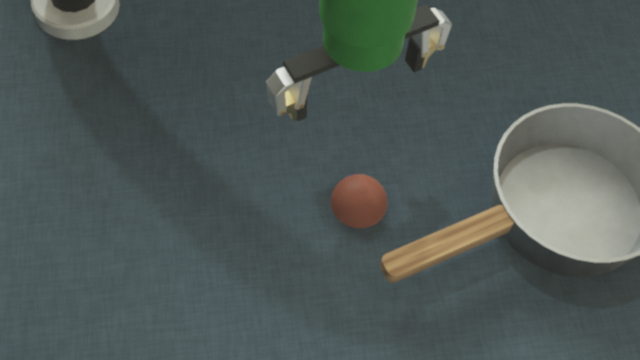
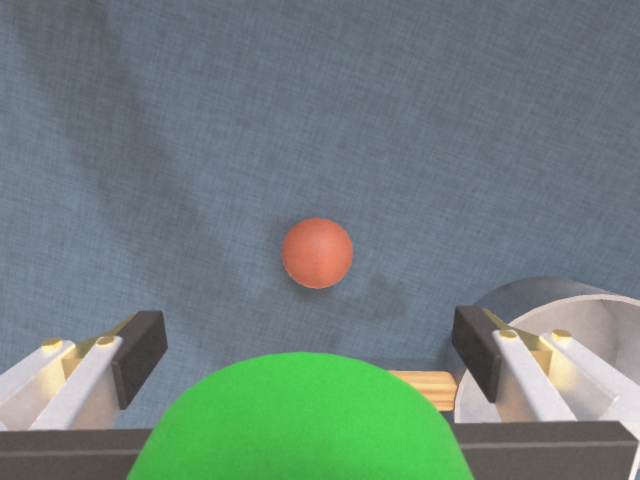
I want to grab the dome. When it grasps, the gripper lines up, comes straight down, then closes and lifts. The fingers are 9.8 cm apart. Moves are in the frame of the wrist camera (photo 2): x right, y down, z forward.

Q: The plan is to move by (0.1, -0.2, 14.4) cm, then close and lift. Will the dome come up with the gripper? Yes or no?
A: No

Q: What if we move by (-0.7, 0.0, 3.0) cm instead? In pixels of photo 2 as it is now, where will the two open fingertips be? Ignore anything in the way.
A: (179, 312) and (410, 308)

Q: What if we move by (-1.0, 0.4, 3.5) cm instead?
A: (176, 319) and (400, 315)

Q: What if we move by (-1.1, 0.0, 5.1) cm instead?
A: (187, 304) and (392, 300)

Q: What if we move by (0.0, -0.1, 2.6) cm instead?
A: (192, 311) and (429, 307)

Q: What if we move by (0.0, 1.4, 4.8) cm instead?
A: (208, 335) and (416, 331)

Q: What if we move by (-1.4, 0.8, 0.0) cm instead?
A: (124, 353) and (411, 349)

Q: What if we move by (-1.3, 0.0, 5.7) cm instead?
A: (188, 302) and (386, 299)
